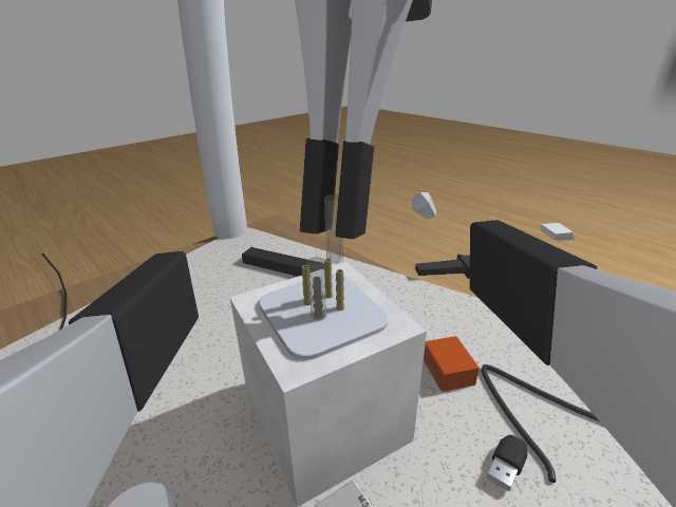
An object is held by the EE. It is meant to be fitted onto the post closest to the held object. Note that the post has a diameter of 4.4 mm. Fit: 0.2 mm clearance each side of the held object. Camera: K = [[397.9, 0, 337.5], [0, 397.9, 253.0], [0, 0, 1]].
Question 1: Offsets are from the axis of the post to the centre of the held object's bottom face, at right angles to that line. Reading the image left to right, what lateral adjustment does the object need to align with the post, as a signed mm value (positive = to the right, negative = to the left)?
+2 mm

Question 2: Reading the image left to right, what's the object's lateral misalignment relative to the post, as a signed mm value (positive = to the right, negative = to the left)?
-2 mm

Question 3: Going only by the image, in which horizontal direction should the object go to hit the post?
Rightward
